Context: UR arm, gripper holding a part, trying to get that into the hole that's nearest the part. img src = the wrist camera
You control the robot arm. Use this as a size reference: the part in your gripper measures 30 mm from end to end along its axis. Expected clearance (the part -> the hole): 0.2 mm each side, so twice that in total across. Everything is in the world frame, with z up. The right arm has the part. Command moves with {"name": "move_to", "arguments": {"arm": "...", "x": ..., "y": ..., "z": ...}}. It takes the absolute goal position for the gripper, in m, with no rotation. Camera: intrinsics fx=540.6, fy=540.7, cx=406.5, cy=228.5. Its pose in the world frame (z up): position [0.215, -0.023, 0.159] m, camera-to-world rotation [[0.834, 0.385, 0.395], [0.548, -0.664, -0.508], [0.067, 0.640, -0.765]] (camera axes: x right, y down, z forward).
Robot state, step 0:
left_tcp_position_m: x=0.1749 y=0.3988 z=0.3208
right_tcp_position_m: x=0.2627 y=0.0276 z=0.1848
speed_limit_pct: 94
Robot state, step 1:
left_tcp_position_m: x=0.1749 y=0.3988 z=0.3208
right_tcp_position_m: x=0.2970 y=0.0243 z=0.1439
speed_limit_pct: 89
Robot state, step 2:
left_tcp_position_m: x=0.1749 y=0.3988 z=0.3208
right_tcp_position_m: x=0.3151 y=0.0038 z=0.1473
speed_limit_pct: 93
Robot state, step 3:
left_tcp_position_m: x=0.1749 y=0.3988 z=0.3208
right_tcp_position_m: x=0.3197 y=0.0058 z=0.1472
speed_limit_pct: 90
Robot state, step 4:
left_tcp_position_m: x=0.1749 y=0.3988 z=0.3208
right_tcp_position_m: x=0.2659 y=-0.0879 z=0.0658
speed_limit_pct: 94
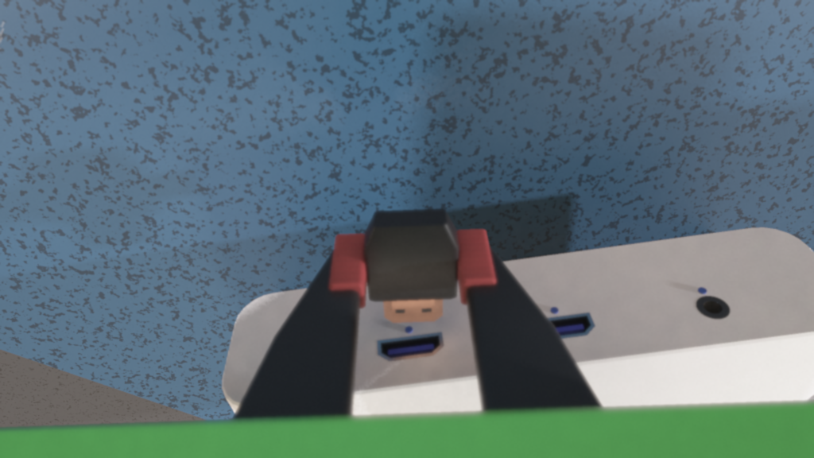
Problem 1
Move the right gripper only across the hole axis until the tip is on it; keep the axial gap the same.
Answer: {"name": "move_to", "arguments": {"arm": "right", "x": 0.2645, "y": -0.0891, "z": 0.0700}}
